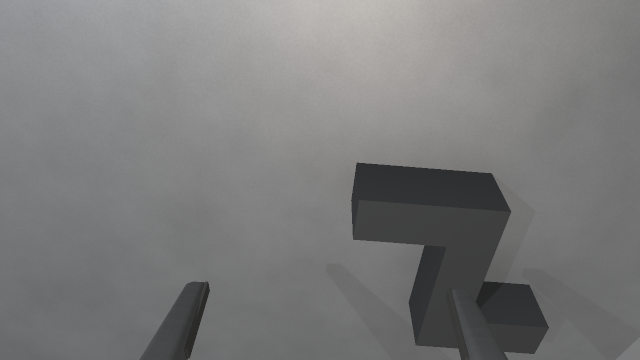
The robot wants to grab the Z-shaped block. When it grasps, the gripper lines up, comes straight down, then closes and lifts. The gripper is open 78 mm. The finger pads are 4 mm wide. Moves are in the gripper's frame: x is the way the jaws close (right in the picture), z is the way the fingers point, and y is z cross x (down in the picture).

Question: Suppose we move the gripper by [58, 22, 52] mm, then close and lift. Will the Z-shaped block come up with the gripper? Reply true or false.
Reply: true

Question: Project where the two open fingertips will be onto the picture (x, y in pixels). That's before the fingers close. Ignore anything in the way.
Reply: [369, 234] and [545, 239]

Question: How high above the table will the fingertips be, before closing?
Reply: 14 mm
